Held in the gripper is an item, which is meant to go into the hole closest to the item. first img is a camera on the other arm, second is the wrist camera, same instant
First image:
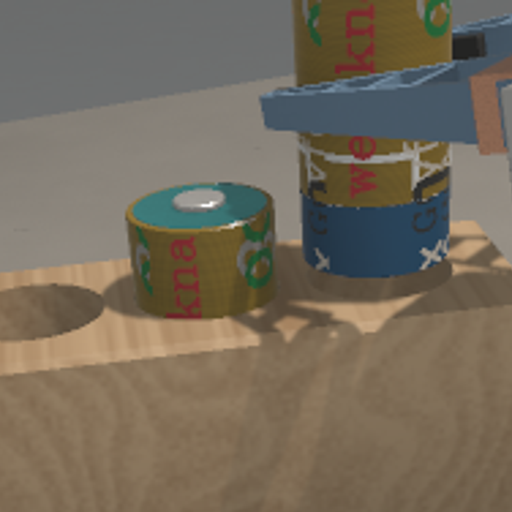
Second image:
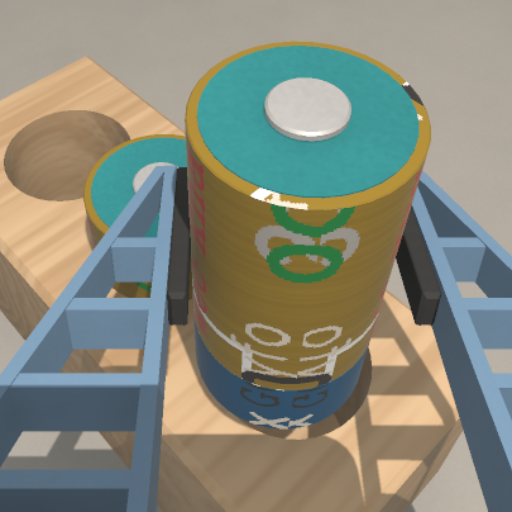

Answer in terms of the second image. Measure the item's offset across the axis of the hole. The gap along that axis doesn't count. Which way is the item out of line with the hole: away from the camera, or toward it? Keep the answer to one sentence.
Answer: It is out of line toward the camera.
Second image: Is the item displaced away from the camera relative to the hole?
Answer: No
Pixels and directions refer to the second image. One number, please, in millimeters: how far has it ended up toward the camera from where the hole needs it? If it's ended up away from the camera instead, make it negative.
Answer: +1 mm
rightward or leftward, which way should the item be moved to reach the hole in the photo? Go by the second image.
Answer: rightward
